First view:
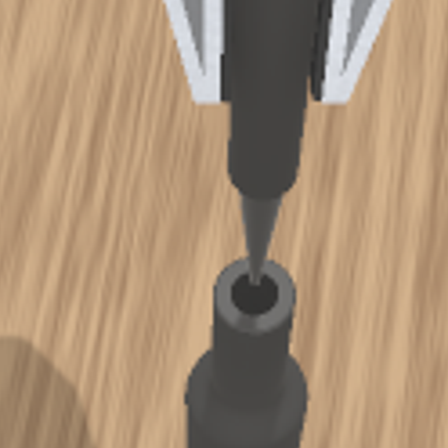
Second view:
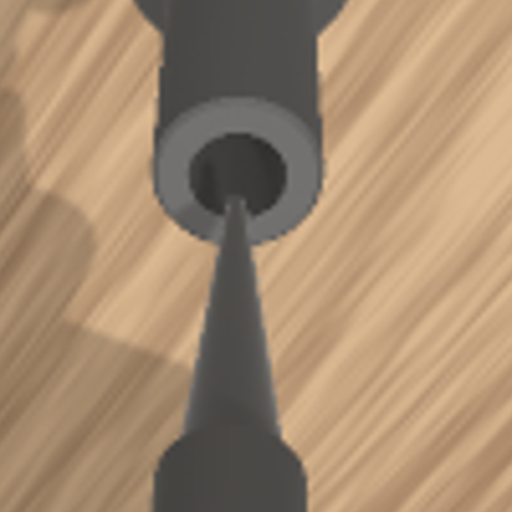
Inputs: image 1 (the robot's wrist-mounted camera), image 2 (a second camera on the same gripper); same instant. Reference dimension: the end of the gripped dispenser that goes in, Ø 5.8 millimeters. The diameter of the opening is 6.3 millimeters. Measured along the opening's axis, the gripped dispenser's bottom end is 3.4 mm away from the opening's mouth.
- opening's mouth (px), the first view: (254, 293)
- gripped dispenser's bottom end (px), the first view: (255, 281)
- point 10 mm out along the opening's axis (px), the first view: (257, 257)
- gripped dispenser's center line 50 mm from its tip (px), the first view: (272, 43)
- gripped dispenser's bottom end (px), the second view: (236, 203)
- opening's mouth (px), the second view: (237, 176)
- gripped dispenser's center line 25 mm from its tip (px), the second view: (230, 452)
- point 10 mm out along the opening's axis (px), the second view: (236, 261)
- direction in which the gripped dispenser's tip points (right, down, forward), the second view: [0.05, -0.56, 0.83]
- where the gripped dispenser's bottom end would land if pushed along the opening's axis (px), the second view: (236, 175)
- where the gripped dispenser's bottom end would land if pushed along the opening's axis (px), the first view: (254, 293)
